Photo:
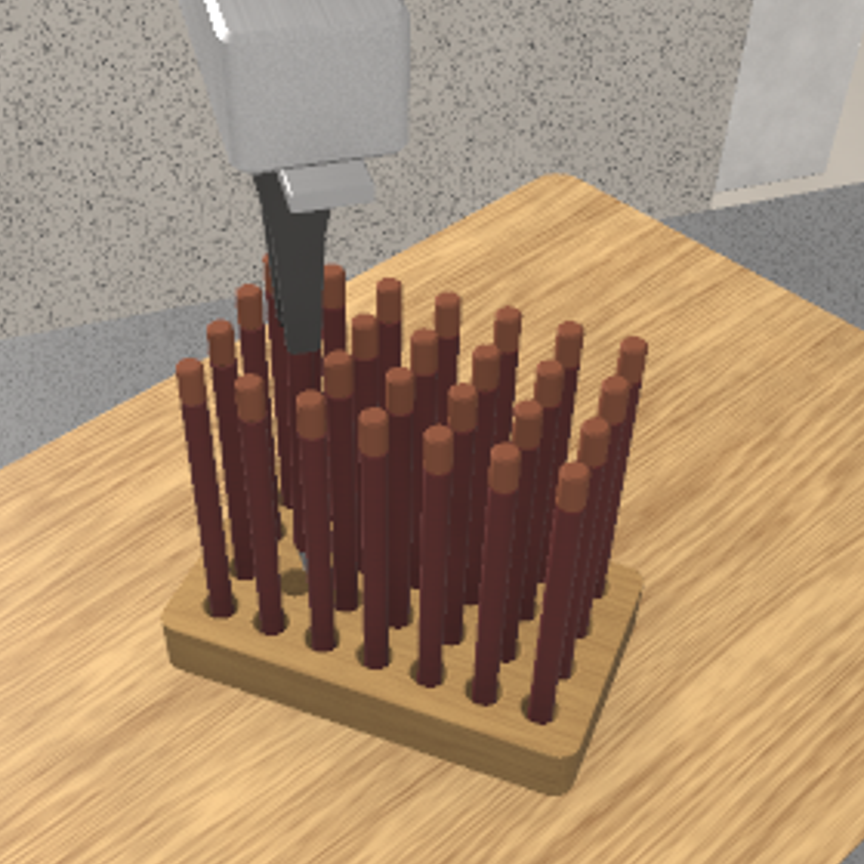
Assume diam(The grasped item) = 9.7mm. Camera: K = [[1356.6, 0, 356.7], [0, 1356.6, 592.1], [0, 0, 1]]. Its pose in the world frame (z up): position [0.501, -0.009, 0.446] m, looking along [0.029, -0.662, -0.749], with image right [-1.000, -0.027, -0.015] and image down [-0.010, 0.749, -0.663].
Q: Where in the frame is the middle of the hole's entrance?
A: (295,581)
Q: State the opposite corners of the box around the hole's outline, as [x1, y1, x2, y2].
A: [278, 569, 313, 594]
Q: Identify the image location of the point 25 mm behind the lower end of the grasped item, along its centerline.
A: (305,530)
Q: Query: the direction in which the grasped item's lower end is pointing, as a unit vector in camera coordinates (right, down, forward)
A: [-0.01, 0.64, 0.77]
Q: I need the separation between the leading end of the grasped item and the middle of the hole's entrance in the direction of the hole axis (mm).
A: 5.2 mm
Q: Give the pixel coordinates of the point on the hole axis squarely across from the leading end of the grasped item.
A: (295,573)
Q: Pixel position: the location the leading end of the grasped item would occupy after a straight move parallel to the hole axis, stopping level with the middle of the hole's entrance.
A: (307,580)
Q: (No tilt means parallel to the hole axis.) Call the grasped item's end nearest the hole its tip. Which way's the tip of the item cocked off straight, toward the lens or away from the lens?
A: Away
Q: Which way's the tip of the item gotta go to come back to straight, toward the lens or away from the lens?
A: Toward
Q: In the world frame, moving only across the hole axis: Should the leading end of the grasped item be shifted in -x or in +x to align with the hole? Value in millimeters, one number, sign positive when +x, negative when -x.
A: 4.7
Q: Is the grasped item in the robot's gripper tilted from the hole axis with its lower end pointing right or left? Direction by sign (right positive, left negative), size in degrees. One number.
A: -1
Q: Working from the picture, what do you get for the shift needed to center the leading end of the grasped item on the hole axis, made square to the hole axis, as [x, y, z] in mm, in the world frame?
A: [4.7, 1.0, 0.0]
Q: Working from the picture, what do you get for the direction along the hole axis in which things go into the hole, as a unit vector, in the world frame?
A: [0.00, 0.00, -1.00]
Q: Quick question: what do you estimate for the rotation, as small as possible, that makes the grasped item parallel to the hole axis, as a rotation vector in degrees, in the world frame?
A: [1, 1, 0]
